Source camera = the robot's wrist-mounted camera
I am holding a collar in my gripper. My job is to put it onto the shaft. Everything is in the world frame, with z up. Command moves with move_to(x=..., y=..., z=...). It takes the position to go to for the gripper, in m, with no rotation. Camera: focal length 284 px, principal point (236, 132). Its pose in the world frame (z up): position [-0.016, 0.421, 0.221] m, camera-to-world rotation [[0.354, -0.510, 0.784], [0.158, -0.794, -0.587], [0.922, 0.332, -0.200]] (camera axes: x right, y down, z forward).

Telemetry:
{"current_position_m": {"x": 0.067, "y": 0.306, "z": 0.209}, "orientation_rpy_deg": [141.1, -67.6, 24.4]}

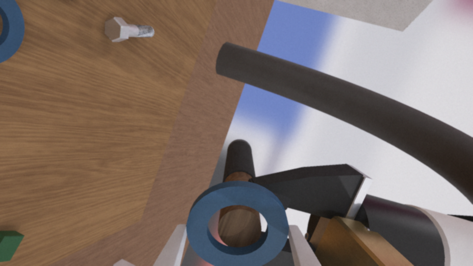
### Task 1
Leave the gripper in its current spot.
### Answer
move_to(x=0.067, y=0.306, z=0.209)
